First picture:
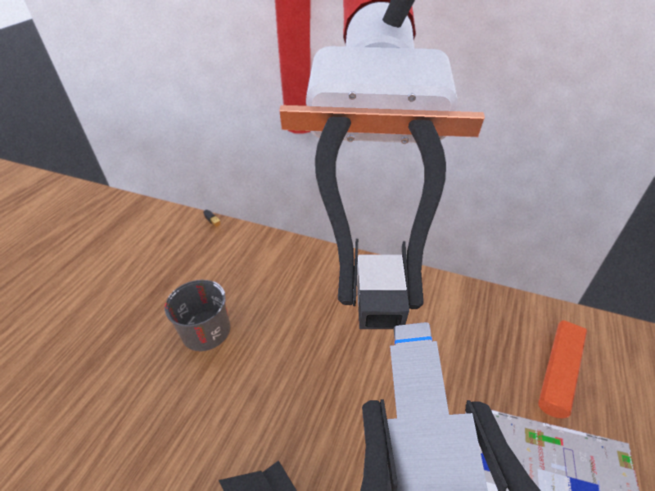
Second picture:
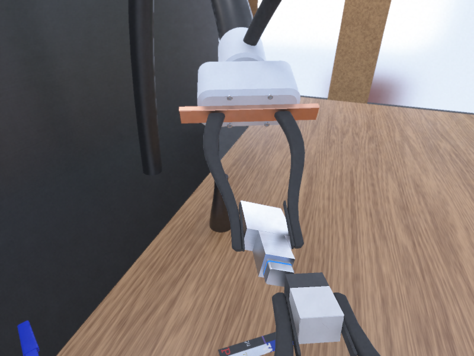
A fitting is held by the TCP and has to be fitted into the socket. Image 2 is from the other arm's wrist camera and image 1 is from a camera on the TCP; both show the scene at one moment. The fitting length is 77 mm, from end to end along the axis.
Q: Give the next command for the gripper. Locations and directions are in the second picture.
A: Swing the fitting's tail end 2° towards the camera, pivoting on its tip. Twist it 14° clockwise, as seen from its tail end. Shift the fitting 9.7 mm right and 4.6 mm away from the camera. Then slide it straight in.

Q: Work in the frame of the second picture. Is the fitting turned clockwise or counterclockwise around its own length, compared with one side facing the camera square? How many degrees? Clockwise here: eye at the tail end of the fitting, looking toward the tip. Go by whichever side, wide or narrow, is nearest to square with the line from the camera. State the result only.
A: 32° counterclockwise

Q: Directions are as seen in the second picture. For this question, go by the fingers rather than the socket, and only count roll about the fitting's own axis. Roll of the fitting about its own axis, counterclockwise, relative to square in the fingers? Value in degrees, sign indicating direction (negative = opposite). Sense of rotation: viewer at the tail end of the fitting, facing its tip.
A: 15
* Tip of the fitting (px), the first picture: (411,329)
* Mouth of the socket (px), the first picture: (383,321)
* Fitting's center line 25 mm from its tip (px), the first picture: (420,394)
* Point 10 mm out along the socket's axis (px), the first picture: (385,344)
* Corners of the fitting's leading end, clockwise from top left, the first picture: (393,326), (428,322), (429,332), (396,335)
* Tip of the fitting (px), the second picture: (280,278)
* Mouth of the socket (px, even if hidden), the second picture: (302,284)
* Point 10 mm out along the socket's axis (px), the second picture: (297,271)
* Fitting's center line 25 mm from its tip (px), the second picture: (271,251)
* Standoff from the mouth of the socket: 4.2 mm
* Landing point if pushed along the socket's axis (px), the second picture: (281,283)
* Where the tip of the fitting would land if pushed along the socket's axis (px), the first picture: (410,319)

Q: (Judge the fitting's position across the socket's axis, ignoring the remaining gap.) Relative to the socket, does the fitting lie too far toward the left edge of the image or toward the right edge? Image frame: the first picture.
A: It lies too far toward the right edge.

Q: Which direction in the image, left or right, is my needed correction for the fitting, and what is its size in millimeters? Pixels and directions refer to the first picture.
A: Left, 10.7 mm
